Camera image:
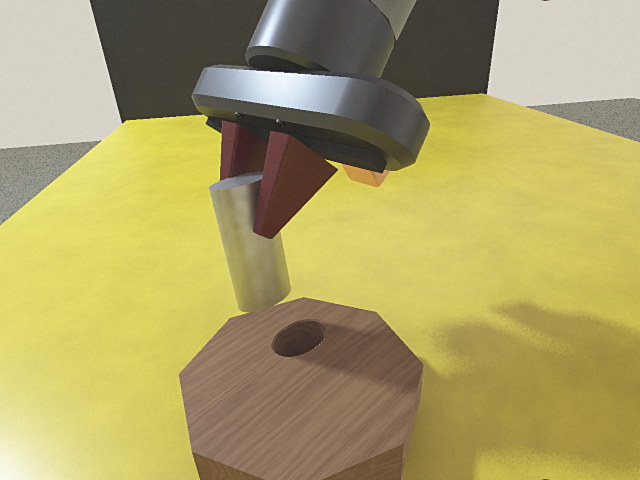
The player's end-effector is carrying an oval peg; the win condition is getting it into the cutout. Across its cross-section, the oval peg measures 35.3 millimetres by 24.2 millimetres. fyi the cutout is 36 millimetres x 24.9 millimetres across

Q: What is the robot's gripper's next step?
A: Swing the oval peg's top 4 deg right and 6 deg toward the camera, pivoting on its leading end. Move the oval peg 17.8 mm right and 12.4 mm toward the camera. Then slide it straight in.
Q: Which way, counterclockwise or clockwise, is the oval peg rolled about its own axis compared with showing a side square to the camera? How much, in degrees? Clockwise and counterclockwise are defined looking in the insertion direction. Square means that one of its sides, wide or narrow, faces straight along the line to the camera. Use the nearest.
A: Counterclockwise, 32 deg
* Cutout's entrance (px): (300, 336)
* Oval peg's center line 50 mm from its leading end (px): (248, 218)
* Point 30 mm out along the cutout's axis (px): (296, 295)
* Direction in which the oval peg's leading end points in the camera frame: [0.14, 0.91, 0.38]
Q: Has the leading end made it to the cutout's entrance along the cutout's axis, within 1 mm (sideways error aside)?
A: No
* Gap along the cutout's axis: 22.6 mm
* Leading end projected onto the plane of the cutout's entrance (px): (269, 327)
